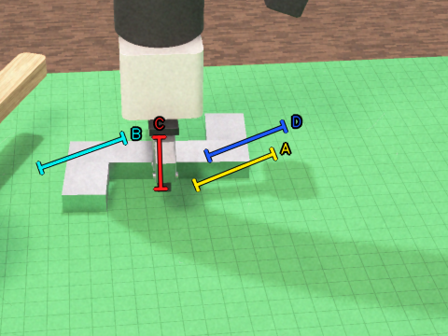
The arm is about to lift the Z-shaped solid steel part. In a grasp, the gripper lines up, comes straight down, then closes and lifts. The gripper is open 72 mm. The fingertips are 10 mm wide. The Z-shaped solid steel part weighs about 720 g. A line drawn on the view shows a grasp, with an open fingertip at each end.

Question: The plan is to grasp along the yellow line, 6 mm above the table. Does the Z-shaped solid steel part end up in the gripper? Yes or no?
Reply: No
